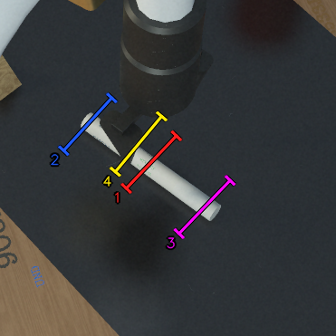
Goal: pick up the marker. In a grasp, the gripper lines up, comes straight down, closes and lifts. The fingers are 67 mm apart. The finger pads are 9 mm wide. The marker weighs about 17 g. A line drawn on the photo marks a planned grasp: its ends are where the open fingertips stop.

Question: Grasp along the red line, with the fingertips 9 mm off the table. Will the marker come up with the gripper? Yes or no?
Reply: Yes
